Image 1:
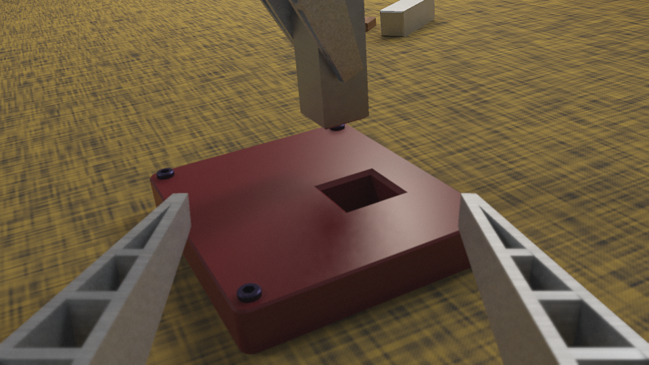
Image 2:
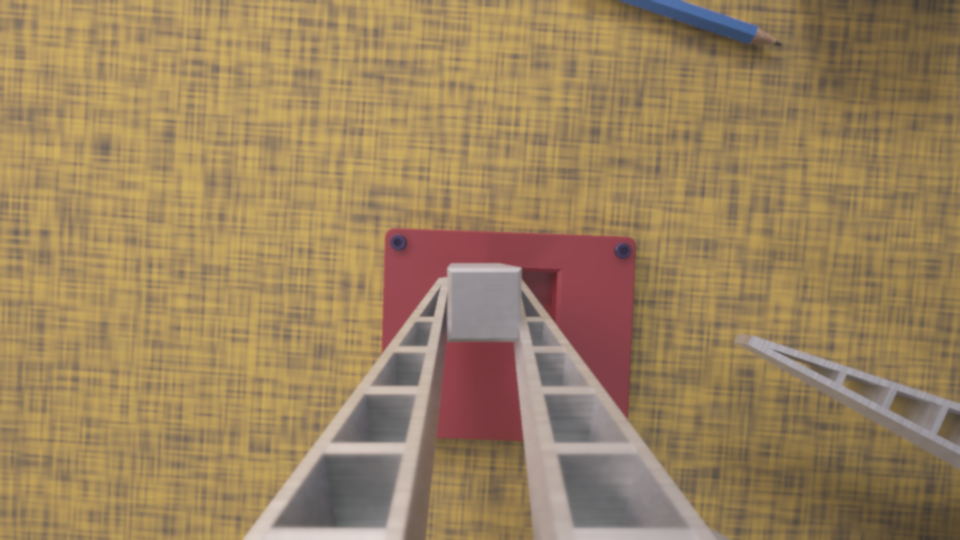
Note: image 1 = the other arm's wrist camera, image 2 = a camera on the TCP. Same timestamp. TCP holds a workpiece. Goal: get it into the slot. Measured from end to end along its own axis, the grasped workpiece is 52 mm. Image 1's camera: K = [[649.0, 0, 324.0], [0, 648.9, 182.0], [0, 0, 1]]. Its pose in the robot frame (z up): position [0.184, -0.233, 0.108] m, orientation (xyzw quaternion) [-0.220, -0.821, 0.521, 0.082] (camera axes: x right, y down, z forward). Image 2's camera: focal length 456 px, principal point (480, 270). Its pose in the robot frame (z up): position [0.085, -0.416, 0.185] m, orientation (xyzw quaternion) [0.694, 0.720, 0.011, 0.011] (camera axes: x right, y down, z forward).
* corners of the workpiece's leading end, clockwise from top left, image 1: (304, 115), (342, 104), (365, 118), (325, 129)
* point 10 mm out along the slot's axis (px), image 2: (535, 299)
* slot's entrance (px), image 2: (532, 296)
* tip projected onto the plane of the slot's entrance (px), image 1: (338, 163)
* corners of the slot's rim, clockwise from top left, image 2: (507, 271), (558, 272), (556, 322), (506, 321)
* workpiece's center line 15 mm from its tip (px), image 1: (331, 73)
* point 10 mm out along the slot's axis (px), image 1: (357, 160)
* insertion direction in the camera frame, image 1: [0.10, 0.89, 0.44]
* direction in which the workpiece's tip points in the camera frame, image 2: [-0.05, -0.03, 1.00]
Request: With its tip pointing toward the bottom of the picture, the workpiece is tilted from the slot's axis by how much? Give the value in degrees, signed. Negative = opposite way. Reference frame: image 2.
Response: 0
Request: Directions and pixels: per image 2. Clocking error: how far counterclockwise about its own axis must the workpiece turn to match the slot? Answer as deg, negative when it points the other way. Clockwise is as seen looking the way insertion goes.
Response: -2
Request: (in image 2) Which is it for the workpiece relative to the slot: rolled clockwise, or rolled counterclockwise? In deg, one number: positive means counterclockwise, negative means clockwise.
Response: 2
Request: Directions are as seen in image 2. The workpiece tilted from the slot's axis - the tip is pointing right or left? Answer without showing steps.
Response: left
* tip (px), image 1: (334, 116)
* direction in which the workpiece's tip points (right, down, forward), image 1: [0.07, 0.87, 0.48]
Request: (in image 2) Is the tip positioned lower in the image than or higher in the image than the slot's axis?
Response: higher
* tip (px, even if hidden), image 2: (475, 288)
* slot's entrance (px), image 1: (359, 189)
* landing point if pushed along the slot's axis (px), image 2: (476, 285)
